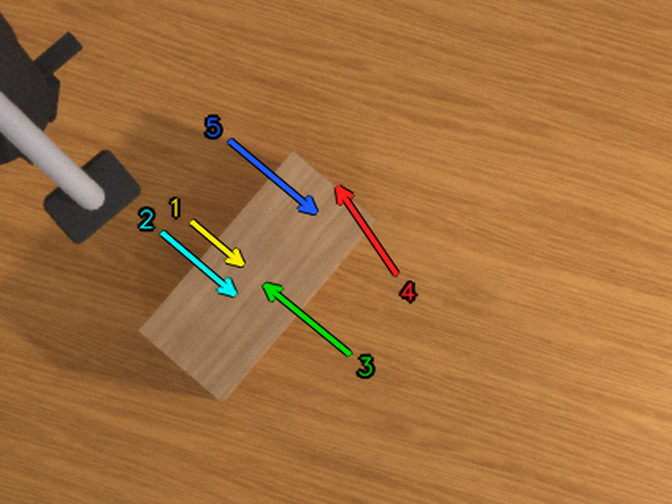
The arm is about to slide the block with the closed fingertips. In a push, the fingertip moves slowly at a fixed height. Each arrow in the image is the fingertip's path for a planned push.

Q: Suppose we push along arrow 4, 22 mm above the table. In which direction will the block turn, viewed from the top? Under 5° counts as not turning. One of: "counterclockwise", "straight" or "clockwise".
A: counterclockwise
